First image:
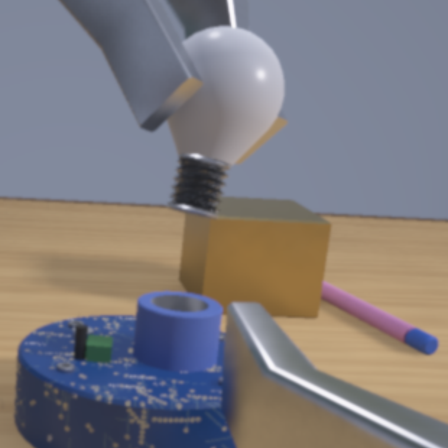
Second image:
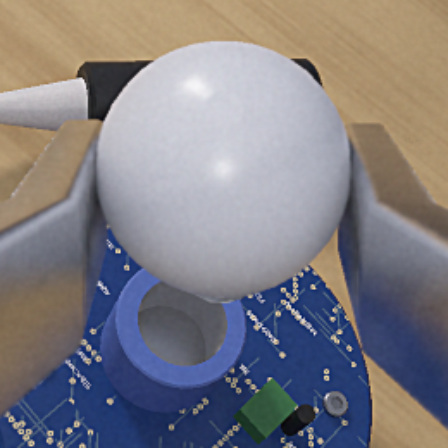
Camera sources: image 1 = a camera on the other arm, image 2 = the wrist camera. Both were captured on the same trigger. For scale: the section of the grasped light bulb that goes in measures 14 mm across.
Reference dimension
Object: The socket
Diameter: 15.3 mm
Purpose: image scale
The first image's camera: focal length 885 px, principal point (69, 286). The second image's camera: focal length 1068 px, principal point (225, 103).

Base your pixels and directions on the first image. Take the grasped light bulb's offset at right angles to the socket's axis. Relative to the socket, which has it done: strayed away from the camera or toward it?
toward

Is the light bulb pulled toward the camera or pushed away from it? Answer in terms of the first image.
pulled

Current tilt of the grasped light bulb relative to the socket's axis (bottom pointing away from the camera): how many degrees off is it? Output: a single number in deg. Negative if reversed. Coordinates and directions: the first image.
-14

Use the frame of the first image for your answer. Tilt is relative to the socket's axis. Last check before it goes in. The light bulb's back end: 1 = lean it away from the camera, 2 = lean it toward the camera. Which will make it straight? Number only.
2

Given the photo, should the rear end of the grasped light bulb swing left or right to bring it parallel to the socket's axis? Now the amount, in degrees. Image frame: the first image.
Left, 8 degrees

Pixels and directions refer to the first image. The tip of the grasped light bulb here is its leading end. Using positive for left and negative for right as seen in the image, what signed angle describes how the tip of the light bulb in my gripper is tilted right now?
8°

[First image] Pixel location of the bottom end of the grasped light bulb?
(191, 213)

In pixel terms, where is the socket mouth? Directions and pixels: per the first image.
(179, 303)

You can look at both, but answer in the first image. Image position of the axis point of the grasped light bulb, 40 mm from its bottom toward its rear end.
(228, 59)

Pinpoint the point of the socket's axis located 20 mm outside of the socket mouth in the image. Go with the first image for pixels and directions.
(187, 229)

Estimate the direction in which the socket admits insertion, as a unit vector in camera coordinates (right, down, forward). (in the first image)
[-0.06, 0.96, 0.27]

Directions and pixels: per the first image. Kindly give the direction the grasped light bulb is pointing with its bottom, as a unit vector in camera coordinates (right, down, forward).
[-0.23, 0.97, 0.06]

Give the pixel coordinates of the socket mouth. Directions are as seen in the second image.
(182, 320)

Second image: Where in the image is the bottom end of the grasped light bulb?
(222, 259)

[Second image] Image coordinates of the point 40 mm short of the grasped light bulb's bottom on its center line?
(223, 138)

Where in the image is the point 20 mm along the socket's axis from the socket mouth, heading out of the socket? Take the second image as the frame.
(214, 276)

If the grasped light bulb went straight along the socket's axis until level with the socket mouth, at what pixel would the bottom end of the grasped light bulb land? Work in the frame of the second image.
(183, 315)

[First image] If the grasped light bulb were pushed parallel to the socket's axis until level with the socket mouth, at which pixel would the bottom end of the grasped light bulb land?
(182, 304)

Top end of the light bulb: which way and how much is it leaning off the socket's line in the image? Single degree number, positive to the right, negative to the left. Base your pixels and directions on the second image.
-15°

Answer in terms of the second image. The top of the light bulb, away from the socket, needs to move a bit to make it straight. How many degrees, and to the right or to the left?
15° to the right
